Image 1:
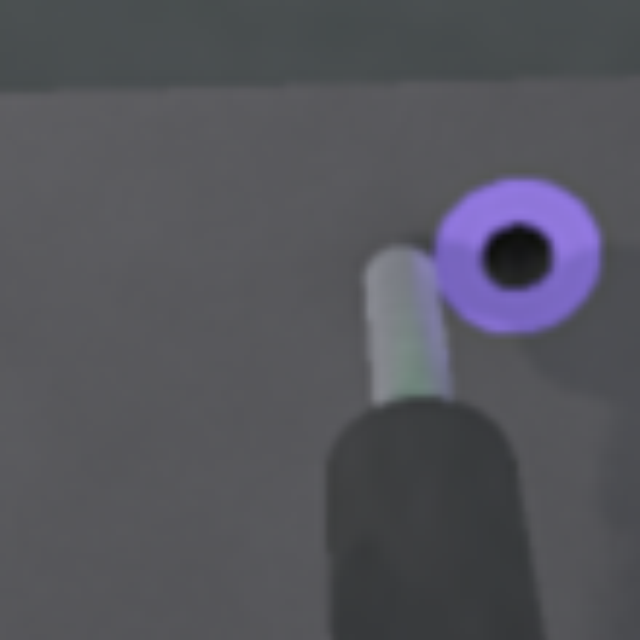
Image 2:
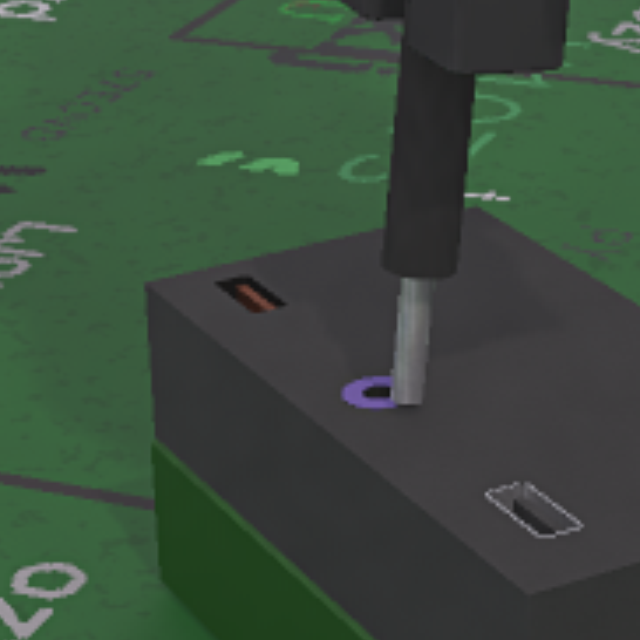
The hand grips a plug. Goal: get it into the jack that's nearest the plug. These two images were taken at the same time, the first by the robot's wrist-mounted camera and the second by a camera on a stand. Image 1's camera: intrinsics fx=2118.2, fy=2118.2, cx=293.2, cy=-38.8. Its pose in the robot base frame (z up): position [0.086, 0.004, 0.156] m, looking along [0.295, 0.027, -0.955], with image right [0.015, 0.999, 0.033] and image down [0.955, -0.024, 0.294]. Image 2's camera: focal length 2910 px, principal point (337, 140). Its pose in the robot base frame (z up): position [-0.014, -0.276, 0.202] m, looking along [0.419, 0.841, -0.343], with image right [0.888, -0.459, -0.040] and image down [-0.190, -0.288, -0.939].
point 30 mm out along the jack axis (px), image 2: (371, 168)
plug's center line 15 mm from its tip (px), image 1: (417, 436)
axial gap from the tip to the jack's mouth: 1.3 mm
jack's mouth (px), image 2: (379, 392)

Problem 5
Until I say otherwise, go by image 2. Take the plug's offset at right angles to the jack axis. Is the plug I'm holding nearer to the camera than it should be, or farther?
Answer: It's nearer than it should be.

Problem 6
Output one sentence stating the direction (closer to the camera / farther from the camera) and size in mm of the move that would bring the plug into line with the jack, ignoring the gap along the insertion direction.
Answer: Move it 5.9 mm farther from the camera.
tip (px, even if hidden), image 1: (400, 272)
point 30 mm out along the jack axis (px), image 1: (610, 555)
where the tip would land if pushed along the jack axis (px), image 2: (406, 412)
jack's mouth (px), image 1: (517, 257)

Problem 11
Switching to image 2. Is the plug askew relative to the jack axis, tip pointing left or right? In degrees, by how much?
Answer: 7° left
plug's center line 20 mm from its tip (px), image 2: (420, 251)
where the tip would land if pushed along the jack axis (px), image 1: (398, 262)
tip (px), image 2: (406, 402)

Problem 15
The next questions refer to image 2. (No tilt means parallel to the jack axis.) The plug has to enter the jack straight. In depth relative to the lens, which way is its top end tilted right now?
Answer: Away from the lens

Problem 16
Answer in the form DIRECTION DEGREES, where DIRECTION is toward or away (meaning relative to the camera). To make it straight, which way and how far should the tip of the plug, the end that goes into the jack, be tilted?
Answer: away 2

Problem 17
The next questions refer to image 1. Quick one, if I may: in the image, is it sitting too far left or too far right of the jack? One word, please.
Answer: left

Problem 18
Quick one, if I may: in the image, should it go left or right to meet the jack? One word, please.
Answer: right
